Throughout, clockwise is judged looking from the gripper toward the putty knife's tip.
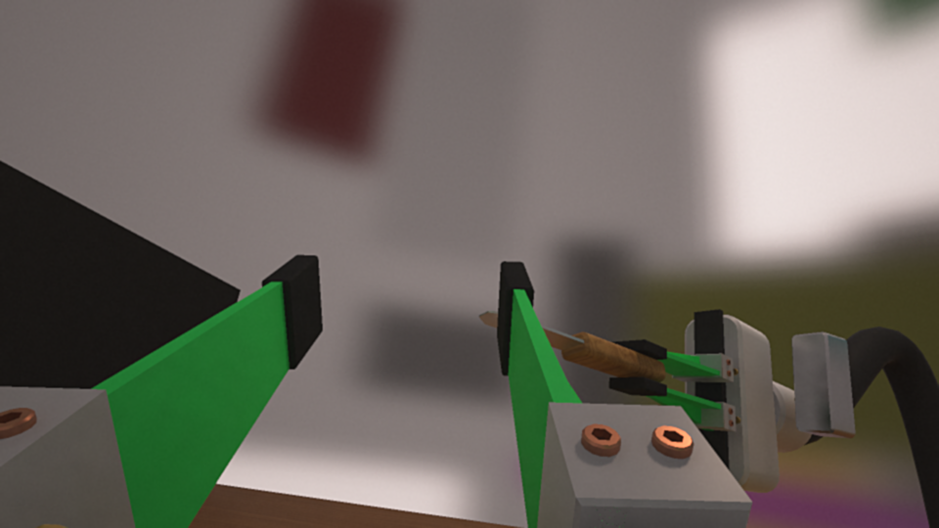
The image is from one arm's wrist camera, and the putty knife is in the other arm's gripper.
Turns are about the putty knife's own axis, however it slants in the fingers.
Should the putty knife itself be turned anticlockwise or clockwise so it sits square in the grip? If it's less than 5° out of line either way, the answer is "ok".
anticlockwise
